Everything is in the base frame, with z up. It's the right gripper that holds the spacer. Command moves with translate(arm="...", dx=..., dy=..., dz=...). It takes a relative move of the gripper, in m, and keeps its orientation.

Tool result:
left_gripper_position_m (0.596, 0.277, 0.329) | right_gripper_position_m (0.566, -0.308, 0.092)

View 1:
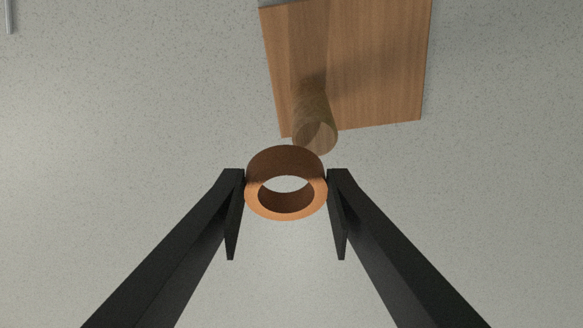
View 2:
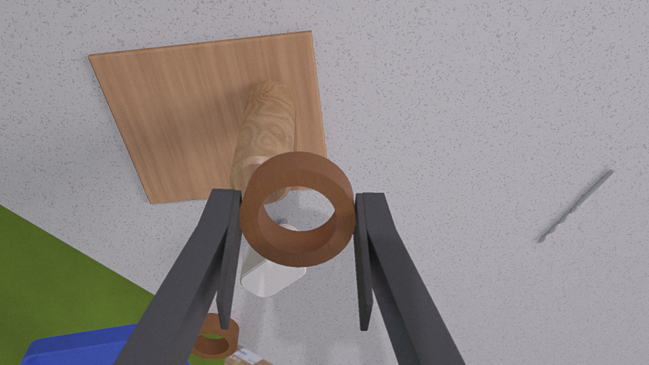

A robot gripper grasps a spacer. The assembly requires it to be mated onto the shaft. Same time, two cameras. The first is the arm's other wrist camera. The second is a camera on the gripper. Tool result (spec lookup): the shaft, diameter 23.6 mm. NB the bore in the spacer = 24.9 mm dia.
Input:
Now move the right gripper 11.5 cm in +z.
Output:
translate(arm="right", dx=0.000, dy=0.000, dz=0.115)
